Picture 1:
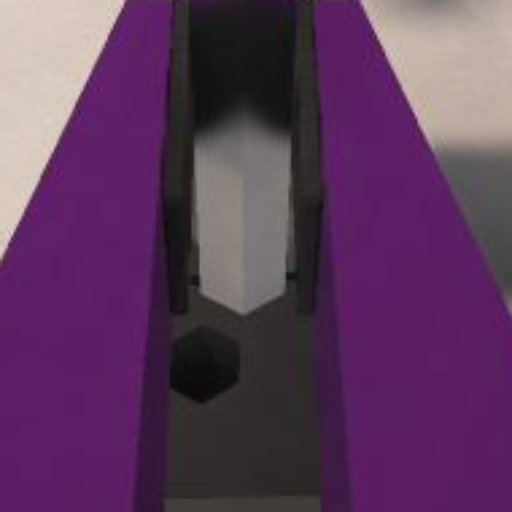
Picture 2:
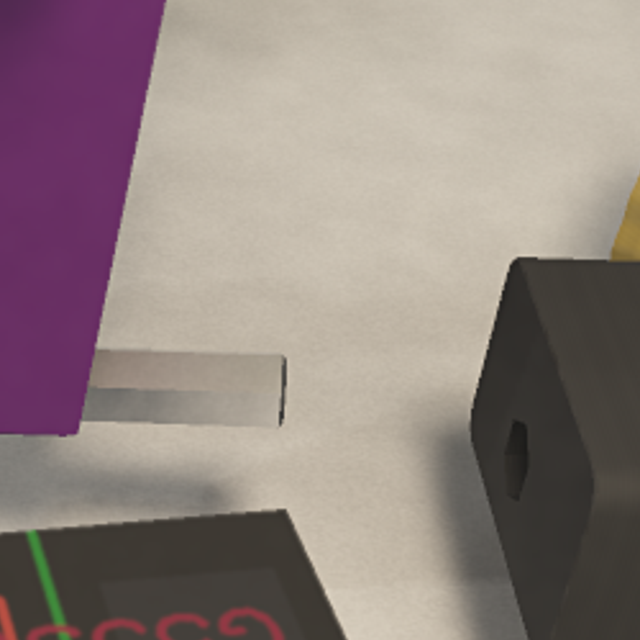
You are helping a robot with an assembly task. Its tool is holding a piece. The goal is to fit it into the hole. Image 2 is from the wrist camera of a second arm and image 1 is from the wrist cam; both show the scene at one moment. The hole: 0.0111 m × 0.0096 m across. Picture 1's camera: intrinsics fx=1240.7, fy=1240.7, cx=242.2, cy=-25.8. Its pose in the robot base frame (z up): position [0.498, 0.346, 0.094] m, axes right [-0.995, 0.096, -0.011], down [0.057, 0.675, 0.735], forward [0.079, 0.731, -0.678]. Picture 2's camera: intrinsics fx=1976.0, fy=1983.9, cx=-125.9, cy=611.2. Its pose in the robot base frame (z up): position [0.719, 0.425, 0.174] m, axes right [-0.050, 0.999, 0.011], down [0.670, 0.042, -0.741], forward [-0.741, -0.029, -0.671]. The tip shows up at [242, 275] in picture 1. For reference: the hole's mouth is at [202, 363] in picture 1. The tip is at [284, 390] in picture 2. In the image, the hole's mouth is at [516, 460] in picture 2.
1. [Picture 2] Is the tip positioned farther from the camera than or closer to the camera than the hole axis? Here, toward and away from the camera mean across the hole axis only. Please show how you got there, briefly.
Picture 2: tip at [284, 390], hole at [516, 460]
Picture 1: tip at [242, 275], hole at [202, 363]
Let g be the gap along the axis, d the offset away from picture 2's camera, and s the offset downward in picture 2
s ≈ -7.6 mm
In picture 2 it looks 28.7 mm out along the axis: 0.96 g + 0.28 d = 28.7
In picture 1 it looks 6.8 mm across the axis (right is positive): 0.94 d - 0.34 s = 6.8
Solving: g = 28.6 mm, d = 4.5 mm
So: farther

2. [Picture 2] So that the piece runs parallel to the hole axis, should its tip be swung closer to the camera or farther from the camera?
farther
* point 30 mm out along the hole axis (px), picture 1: [170, 244]
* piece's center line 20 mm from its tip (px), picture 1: [242, 162]
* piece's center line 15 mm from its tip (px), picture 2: [165, 386]
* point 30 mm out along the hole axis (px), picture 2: [275, 450]
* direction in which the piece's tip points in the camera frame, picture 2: [0.99, 0.05, -0.15]
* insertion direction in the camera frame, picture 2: [1.00, 0.04, -0.03]
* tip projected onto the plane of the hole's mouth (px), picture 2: [510, 398]
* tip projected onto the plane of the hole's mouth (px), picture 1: [264, 387]

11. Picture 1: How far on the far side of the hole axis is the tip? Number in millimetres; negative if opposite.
-5.3

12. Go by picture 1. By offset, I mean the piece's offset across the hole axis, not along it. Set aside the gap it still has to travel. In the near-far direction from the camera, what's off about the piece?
It's too near the camera.
